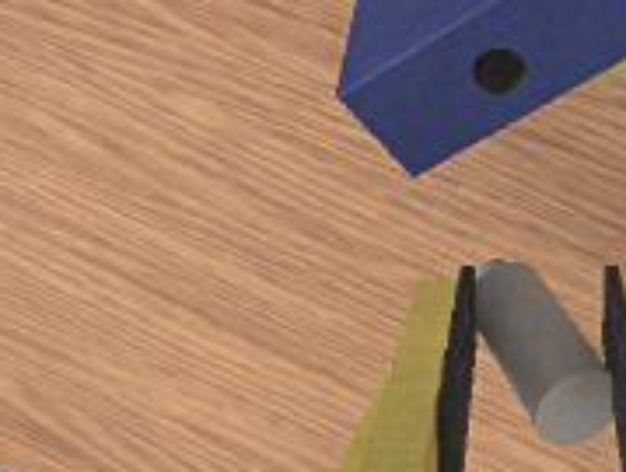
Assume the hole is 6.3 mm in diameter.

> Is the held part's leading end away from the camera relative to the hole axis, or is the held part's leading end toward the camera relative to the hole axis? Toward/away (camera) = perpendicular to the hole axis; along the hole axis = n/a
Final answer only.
Away

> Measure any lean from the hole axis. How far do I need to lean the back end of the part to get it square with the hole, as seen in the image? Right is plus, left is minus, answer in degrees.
-20°

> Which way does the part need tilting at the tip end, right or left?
Right

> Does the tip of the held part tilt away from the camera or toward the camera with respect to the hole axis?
Away

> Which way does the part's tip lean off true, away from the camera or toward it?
Away
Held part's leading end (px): [492, 276]
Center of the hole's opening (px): [499, 72]
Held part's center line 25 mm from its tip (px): [563, 385]
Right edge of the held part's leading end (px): [513, 273]
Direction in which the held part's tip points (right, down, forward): [-0.37, -0.51, 0.77]
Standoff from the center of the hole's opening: 3 mm
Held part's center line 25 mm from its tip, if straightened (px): [488, 421]
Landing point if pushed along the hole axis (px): [493, 261]
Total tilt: 23°
